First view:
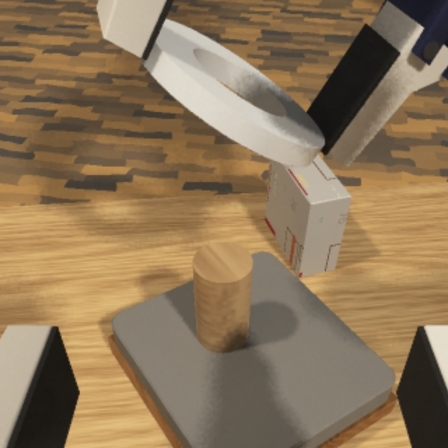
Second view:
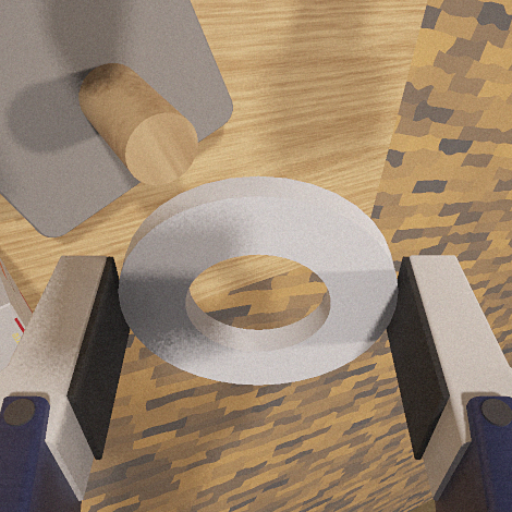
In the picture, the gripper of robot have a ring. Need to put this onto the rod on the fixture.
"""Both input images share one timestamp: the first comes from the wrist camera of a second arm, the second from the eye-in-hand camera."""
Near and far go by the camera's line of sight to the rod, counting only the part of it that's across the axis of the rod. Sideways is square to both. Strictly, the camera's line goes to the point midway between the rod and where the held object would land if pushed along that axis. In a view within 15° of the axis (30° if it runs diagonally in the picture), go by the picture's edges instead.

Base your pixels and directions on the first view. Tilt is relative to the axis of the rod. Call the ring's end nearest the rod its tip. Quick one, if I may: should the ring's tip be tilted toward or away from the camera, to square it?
Away
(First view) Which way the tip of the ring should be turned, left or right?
It should be turned to the right.
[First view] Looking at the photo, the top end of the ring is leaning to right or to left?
right
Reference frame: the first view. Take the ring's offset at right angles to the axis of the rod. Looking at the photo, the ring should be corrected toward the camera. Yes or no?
Yes
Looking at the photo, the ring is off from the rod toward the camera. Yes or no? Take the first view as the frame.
No
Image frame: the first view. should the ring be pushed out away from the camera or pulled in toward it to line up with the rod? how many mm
pulled in toward the camera, 5.9 mm
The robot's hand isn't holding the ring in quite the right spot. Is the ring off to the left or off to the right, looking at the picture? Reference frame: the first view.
It's off to the right.
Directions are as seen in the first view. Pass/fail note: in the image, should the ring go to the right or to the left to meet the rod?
To the left
